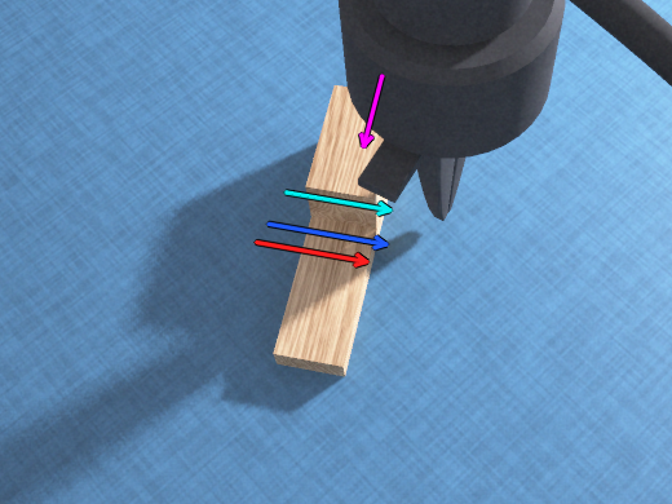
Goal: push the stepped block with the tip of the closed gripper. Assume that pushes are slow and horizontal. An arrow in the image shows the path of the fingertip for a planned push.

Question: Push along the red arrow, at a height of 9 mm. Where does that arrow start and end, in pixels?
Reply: From (256, 242) to (366, 261)

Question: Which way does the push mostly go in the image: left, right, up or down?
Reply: right

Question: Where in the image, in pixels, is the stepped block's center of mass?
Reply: (348, 199)

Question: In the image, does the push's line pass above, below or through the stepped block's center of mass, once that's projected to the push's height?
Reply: Below it

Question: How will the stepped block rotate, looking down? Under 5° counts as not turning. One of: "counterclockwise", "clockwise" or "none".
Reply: counterclockwise
